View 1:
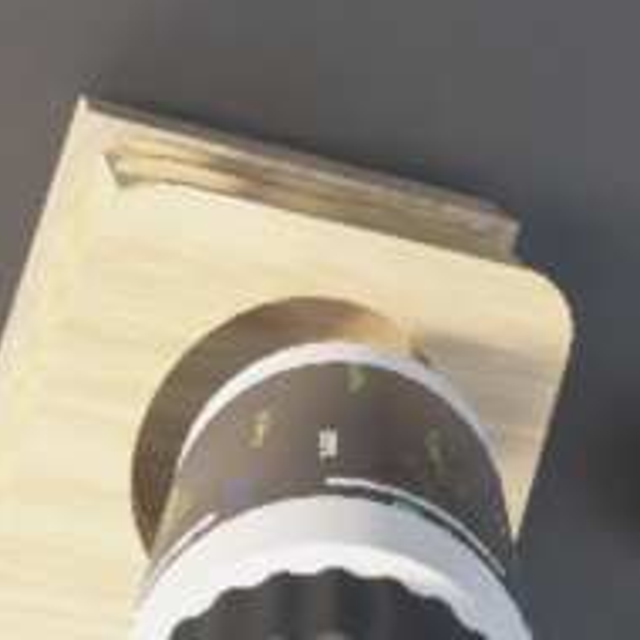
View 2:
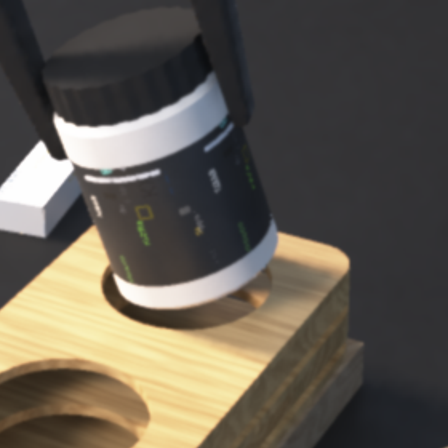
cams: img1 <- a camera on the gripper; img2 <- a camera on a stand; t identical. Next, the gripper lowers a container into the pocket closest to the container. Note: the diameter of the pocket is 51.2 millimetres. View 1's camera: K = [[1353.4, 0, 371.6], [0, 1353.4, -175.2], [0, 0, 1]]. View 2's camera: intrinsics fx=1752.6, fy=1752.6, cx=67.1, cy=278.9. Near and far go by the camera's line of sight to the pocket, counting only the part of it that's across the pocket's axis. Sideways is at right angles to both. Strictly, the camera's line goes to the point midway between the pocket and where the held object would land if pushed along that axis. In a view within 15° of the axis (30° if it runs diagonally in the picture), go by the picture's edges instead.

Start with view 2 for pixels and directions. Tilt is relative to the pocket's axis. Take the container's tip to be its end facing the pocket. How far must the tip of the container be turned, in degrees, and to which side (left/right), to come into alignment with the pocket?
16 degrees, left
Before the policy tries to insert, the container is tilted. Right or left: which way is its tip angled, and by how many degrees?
Right, 16 degrees
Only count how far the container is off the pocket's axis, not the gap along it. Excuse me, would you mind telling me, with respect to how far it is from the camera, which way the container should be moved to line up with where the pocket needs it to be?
Farther from the camera
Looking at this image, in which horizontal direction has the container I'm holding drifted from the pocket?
To the right.
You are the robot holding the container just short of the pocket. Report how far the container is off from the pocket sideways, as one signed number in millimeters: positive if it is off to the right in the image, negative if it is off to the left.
+4 mm
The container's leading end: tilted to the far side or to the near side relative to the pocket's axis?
Near side
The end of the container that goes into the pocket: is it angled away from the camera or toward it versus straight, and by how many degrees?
Toward the camera, 3°
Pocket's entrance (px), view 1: (295, 461)
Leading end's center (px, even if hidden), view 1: (338, 500)
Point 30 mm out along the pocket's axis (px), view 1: (347, 561)
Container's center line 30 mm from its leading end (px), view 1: (333, 616)
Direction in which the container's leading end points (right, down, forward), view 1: [0.00, 0.00, 1.00]
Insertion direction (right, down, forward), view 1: [-0.28, 0.01, 0.96]
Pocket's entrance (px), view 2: (186, 280)
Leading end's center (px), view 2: (199, 264)
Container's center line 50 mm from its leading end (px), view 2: (146, 117)
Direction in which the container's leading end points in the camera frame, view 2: [0.33, 0.82, 0.47]
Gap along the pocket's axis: 8 mm
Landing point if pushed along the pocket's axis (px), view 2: (200, 287)
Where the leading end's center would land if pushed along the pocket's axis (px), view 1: (325, 475)
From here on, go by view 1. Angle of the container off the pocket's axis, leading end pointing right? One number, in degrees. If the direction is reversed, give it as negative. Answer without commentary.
15
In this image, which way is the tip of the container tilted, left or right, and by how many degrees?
Right, 15 degrees
